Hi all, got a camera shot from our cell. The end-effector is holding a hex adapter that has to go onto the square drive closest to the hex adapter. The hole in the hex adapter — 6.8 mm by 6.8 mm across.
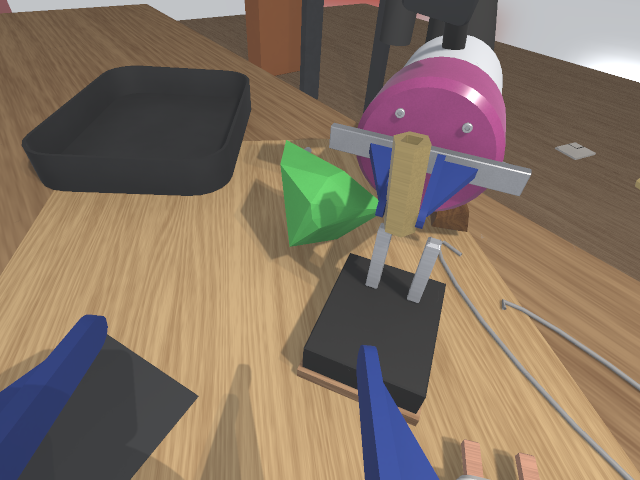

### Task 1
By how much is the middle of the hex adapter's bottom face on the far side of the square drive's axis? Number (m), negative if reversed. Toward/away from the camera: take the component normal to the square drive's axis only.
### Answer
-0.001
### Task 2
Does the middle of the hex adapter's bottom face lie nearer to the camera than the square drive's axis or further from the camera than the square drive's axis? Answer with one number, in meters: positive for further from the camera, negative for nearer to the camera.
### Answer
-0.001
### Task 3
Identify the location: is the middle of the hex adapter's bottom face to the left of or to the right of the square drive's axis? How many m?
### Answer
0.005 m right
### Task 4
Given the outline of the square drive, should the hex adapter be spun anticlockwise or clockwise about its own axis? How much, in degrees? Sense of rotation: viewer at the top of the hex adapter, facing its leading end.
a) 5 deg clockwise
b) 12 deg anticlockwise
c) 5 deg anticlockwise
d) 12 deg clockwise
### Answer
b
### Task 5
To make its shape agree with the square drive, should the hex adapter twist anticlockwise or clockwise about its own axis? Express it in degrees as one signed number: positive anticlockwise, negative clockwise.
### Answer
12
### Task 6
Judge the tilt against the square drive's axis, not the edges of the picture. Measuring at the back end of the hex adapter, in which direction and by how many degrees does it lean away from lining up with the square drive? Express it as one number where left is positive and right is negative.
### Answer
+5°
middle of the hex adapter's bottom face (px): (398, 227)
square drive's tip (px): (386, 226)
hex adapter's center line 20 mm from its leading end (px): (404, 189)
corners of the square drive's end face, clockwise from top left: (382, 221), (393, 225), (390, 231), (379, 228)
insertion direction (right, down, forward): [-0.06, 0.74, 0.67]
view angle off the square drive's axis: 51 deg
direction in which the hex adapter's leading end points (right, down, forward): [0.02, 0.77, 0.64]
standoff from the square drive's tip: 0.002 m
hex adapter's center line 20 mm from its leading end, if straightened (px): (409, 190)
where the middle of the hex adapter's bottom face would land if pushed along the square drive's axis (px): (398, 230)
